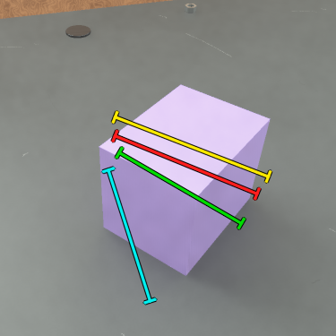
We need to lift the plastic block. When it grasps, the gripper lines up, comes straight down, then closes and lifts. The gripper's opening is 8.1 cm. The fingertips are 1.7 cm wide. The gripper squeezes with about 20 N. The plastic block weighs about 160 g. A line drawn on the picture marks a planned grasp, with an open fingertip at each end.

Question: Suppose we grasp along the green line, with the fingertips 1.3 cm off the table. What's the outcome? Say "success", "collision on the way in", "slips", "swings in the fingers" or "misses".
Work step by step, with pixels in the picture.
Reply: Open fingertips: (119, 152) and (241, 223)
Way in: clear.
The fingers overlap it by 4.0 cm from their tips.
Width at the pads: 5.1 cm
Once gripped, the pads press on it head-on.
Weight: about 160 g
Center of mass: (183, 175), 0.4 cm horizontally from the middle of where it's gripped
The pads can hold that.
Answer: success
